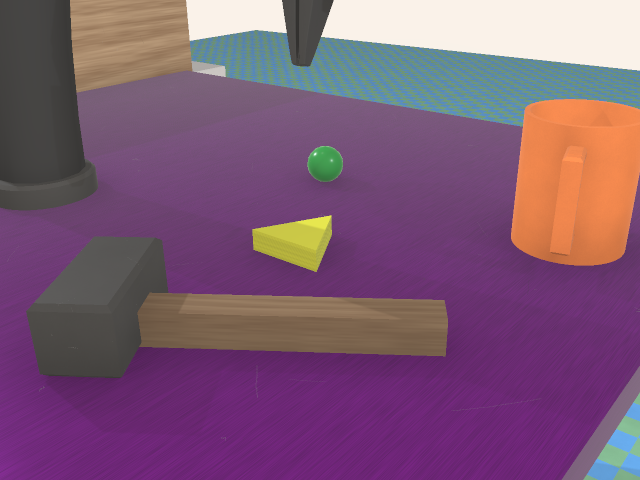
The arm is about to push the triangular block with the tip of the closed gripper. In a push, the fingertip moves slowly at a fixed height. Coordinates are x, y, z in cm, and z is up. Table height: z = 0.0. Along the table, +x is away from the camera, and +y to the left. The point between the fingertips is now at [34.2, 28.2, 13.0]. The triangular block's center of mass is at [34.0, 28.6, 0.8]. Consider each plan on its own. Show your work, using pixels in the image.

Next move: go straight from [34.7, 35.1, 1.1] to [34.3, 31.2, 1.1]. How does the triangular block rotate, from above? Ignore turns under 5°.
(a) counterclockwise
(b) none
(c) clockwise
Center of mass: [300, 241]
Path: [208, 234] to [263, 236]
The line of the push goes through the center of mass.
That leaves almost no lever to turn it.
Answer: b

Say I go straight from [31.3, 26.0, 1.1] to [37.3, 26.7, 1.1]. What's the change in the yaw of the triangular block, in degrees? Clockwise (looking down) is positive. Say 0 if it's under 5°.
Center of mass: [300, 241]
Path: [337, 254] to [326, 219]
Looking along the push, its line passes 2.2 cm right of the center of mass.
Pushing on the right turns it counterclockwise.
Answer: -13

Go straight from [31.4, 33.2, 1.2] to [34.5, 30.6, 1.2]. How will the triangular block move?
Center of mass: [300, 241]
Path: [230, 253] to [271, 233]
Looking along the push, its line passes 1.9 cm left of the center of mass.
Pushing on the left turns it clockwise.
Answer: It slides, and turns clockwise by about 25° (seen from above).
